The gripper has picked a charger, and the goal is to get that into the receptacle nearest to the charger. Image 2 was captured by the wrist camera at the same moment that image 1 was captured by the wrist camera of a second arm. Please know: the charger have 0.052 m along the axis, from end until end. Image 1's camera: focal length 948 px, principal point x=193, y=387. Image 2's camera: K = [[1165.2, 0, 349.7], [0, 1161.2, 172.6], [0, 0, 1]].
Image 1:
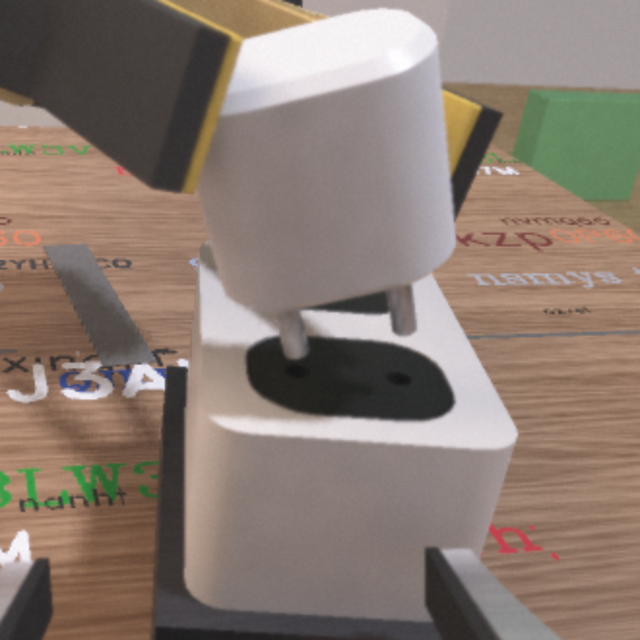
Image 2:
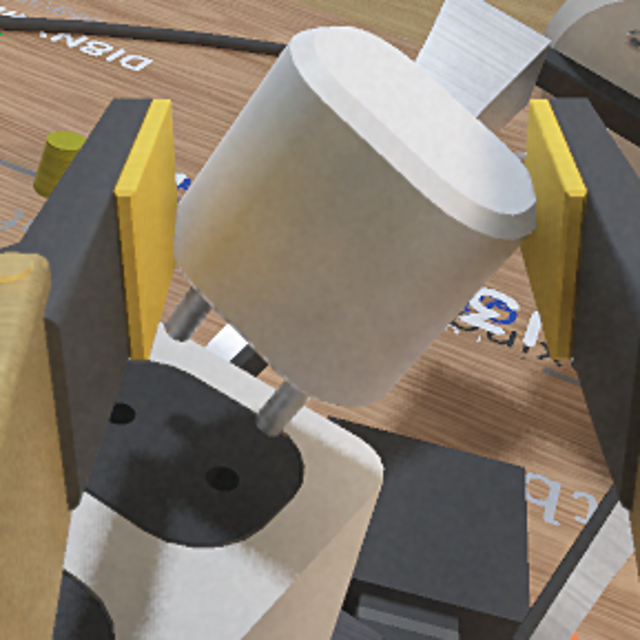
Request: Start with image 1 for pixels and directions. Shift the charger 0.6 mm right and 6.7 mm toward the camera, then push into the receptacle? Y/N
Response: No. That move goes the wrong way. Tilt the charger's back end 16.9 degrees right and 10.9 degrees away from the camera, pivoting on its lower end. Move the charger 0.6 mm right and 6.7 mm away from the camera. Then guide it straight in.

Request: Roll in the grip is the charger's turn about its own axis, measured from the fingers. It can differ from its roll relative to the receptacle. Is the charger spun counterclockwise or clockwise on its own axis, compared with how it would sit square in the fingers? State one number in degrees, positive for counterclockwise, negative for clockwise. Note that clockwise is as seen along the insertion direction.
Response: -32.3
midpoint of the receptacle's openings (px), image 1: x=348, y=375
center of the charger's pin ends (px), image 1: x=350, y=342
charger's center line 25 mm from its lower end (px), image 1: x=327, y=216
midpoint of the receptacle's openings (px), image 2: x=169, y=445
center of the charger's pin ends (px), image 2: x=220, y=378
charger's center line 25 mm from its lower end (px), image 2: x=312, y=261
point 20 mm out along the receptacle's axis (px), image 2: x=193, y=334
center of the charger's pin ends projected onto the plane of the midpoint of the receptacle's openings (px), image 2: x=208, y=431
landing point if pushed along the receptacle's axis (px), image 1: x=341, y=391

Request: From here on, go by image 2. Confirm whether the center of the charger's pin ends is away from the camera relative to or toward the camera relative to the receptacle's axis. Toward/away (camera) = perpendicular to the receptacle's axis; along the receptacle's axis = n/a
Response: away

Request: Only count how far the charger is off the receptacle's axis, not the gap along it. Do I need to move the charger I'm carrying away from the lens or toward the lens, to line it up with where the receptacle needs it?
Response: I need to move it toward the lens.

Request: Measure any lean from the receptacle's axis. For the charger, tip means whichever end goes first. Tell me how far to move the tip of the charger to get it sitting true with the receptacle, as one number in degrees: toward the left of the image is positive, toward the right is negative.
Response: -19.6°

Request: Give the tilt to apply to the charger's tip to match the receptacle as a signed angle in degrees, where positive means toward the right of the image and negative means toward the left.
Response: +19.6°
